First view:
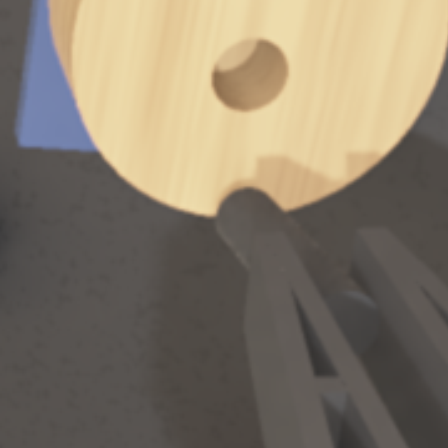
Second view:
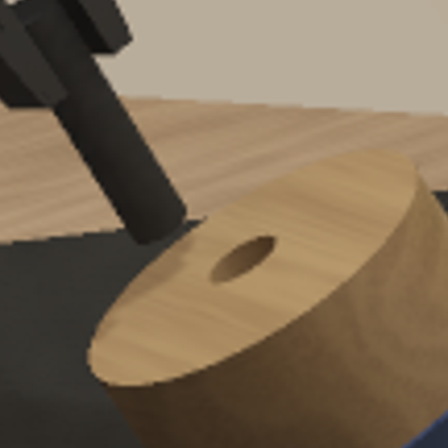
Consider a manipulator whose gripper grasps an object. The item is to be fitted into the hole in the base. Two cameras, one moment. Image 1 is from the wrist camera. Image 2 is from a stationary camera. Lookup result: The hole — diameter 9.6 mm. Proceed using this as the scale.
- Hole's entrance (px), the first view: (250, 75)
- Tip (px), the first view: (245, 216)
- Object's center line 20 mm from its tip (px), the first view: (295, 273)
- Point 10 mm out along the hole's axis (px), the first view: (271, 105)
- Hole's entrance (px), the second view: (242, 259)
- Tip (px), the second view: (159, 223)
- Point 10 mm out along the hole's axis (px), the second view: (201, 196)
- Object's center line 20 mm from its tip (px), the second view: (85, 103)
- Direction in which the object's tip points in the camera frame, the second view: [0.54, 0.71, 0.45]
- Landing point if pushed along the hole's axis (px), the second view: (176, 249)
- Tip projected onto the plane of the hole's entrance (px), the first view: (237, 202)
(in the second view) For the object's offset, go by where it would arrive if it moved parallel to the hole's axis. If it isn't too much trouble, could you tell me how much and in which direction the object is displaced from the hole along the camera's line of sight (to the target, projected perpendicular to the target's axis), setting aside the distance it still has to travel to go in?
16.3 mm away from the camera
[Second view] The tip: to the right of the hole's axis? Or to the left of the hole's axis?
Left
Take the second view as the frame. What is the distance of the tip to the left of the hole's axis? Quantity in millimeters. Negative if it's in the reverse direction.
6.1
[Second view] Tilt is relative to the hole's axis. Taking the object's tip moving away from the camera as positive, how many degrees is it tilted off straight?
8°
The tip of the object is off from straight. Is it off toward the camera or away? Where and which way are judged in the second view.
away
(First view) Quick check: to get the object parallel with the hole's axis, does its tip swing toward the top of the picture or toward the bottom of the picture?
Up
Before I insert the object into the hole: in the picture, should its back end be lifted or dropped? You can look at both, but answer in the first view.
Dropped
